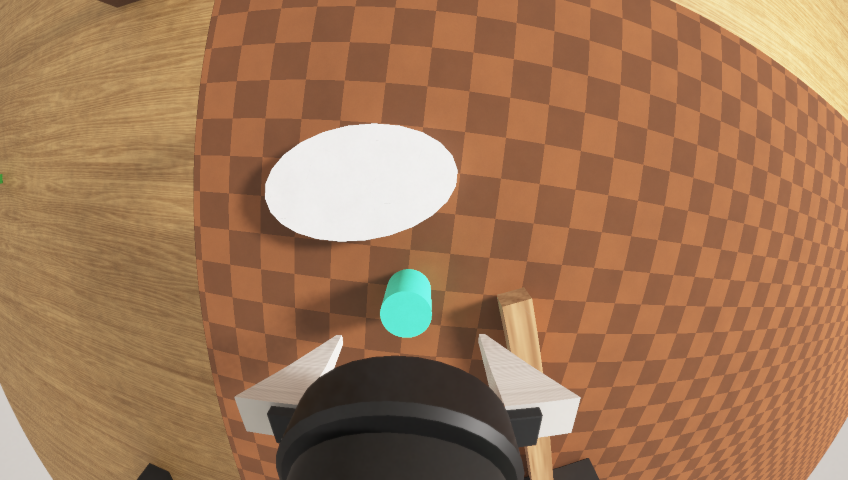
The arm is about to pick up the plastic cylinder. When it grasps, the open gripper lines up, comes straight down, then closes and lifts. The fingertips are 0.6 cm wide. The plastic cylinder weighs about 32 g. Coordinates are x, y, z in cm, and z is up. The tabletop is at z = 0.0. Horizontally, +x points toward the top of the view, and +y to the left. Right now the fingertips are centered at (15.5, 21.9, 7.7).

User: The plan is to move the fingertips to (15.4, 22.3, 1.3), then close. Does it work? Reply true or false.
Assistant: true

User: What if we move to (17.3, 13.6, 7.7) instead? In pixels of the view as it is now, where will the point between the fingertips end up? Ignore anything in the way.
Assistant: (563, 306)

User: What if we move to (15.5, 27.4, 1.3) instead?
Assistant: (337, 293)
